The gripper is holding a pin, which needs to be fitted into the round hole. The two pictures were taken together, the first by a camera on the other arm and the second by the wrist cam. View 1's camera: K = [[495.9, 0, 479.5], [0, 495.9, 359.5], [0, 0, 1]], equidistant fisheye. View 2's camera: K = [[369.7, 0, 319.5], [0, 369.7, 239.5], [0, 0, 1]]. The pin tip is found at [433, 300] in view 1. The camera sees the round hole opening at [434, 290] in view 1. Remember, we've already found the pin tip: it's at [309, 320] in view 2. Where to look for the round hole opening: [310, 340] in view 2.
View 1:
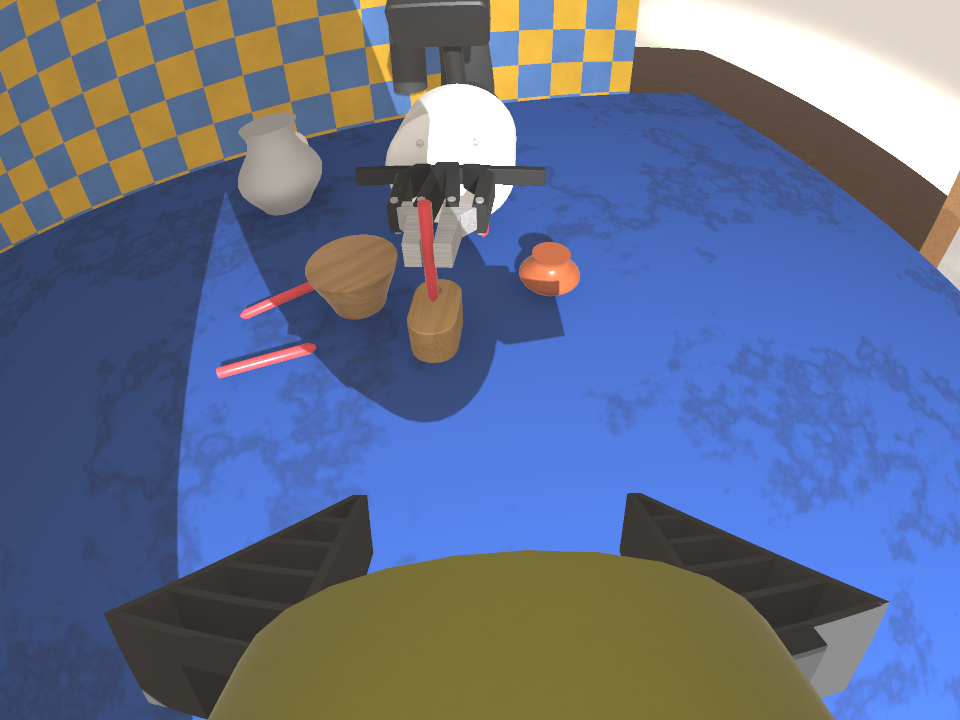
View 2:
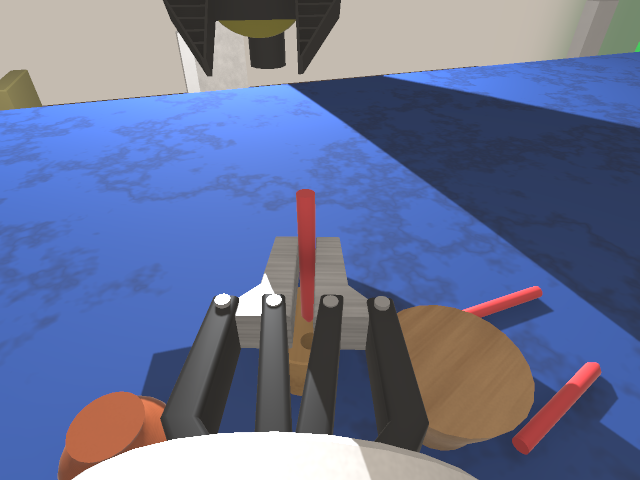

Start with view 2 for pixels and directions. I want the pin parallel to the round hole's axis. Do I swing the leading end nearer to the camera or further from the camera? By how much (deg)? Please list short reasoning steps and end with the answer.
Leading end at [309, 320]
50 mm back along its center line: [306, 222]
If it were straight, that would be at [307, 223]
The difference has a component of 1.2 px further from the camera
At about 1.53 px/mm, that's 1.2 / 1.53 = 0.8 mm
Its back end leans asin(0.8 / 50) = 1° that way, so its leading end points nearer to the camera
So: Further, 1 degree
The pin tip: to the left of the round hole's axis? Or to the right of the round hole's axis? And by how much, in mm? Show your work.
Leading end at [309, 320], round hole at [310, 340]
Gap along the axis ≈ 1.5 mm
Pushed straight in, it lands at [309, 322]
Its miss has a component of 1.6 px to the left
Scale that way ≈ 2.36 px/mm
Offset = 1.6 / 2.36 = 0.7 mm
So: Left, 0.7 mm
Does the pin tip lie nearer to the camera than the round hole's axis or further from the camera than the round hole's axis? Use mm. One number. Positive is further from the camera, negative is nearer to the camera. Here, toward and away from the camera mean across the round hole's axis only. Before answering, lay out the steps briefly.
View 2: leading end at [309, 320], round hole at [310, 340]
View 1: leading end at [433, 300], round hole at [434, 290]
Let g be the gap along the axis, d the offset away from view 2's camera, and s the offset to the right in view 2
s ≈ -0.7 mm
In view 2 it looks 8.6 mm out along the axis: 0.63 g + 0.78 d = 8.6
In view 1 it looks -5.2 mm out along the axis: 0.76 g - 0.64 d + 0.1 s = -5.2
Solving: g = 1.5 mm, d = 9.8 mm
So: 9.8
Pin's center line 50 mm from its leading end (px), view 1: [425, 223]
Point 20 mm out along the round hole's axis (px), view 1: [431, 262]
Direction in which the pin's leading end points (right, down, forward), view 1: [0.01, 0.65, 0.76]
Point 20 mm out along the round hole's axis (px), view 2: [310, 306]
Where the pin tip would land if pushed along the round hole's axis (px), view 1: [433, 302]
